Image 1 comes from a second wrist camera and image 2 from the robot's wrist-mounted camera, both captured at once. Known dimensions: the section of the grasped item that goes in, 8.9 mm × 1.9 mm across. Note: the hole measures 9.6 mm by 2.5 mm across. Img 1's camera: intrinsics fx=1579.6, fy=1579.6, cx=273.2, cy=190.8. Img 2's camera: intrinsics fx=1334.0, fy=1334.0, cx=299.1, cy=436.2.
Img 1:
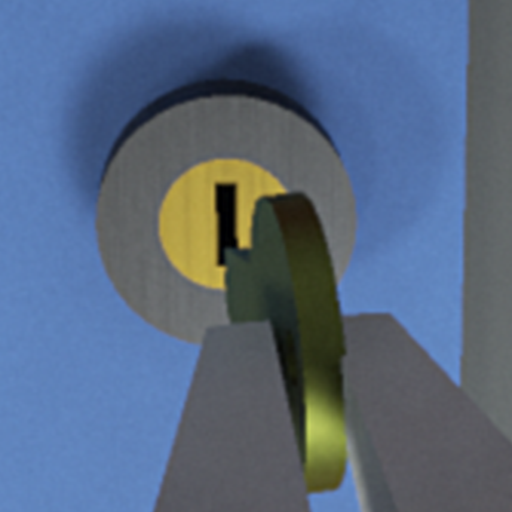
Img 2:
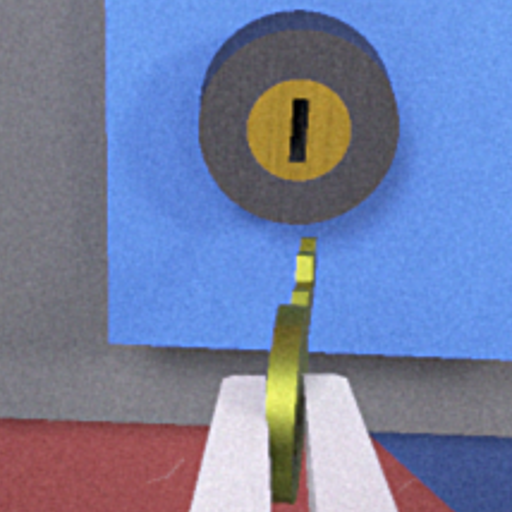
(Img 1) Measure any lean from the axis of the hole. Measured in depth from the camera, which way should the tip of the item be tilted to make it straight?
Toward the camera

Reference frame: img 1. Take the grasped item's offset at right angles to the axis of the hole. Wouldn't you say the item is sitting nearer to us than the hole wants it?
Yes

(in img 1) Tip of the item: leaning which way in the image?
Left

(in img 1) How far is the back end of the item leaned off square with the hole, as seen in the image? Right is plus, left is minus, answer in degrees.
7°
